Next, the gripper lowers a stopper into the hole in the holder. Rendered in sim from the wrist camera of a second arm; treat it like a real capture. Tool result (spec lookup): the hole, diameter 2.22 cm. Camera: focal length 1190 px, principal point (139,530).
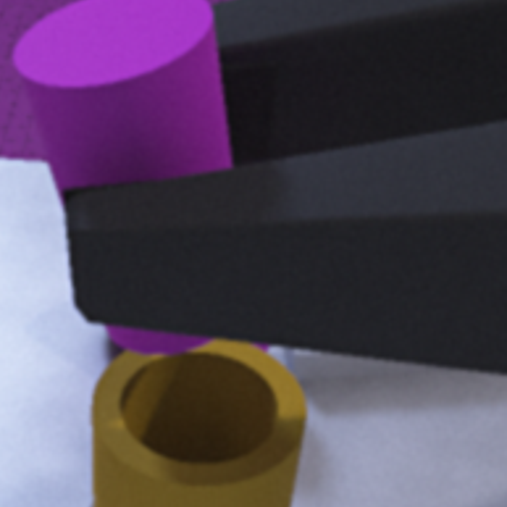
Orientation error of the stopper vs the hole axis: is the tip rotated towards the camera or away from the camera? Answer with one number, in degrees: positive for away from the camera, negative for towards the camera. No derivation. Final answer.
-3
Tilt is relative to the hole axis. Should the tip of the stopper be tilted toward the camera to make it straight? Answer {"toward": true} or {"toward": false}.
{"toward": false}
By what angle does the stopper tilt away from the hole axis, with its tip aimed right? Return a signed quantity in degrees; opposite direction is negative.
+13
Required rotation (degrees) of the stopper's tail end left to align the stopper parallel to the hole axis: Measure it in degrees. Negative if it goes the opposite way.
-13
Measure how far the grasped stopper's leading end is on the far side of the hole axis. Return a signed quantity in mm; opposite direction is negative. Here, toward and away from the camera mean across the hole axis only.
+7
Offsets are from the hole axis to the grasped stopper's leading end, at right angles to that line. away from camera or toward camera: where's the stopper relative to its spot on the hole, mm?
away from camera, 7 mm
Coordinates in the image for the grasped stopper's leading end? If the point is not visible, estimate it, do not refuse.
(174,308)
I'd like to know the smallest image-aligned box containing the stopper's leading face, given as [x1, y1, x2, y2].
[104, 265, 244, 354]
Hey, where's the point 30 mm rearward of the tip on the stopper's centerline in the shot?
(127,105)
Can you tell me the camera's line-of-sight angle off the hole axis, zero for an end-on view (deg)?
45°
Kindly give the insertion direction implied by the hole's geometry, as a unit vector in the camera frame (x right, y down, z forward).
[-0.02, 0.63, 0.77]
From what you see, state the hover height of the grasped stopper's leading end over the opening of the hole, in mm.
11 mm
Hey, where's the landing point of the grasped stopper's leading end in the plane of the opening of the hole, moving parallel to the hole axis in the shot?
(170,368)
